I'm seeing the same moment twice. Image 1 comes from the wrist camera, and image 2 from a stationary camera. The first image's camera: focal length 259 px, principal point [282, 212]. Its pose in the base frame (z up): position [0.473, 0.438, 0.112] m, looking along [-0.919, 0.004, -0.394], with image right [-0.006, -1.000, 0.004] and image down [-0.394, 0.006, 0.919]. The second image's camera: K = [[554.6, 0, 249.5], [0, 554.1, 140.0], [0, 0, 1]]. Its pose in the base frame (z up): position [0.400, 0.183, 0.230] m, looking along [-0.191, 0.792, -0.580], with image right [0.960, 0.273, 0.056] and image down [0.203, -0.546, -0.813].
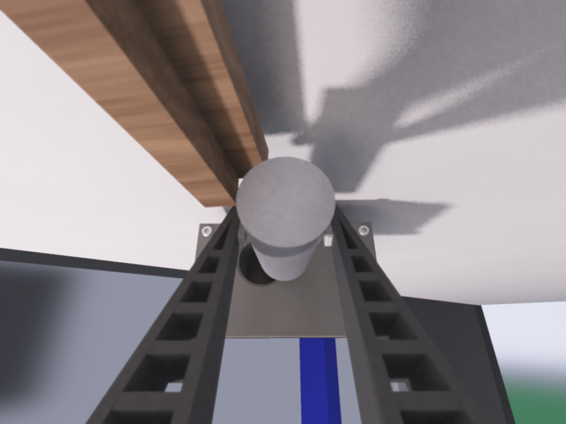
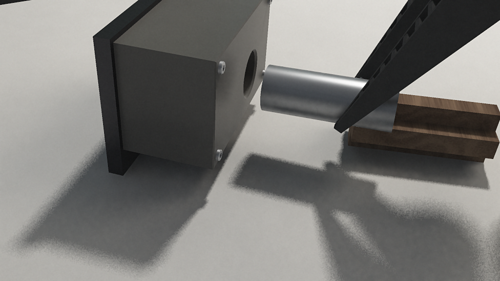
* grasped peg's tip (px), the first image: [284, 255]
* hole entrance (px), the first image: [262, 260]
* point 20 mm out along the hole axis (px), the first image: [258, 250]
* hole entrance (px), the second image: [250, 73]
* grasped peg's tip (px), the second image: [266, 87]
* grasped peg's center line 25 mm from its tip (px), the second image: [312, 95]
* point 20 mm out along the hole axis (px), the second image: [285, 80]
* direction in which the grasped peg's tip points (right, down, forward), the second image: [-0.96, -0.18, 0.22]
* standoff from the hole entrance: 12.3 mm
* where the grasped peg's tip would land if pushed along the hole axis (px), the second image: [244, 83]
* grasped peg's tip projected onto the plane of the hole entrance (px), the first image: [284, 260]

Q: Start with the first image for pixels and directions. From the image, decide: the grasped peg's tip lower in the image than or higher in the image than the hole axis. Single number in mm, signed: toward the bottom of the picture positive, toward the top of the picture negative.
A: 0.3

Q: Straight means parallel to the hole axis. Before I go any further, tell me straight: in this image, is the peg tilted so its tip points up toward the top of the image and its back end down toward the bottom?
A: Yes

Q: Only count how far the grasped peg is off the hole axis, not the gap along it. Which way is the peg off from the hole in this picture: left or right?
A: right

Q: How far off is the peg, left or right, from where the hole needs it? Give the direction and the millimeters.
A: 12.1 mm right
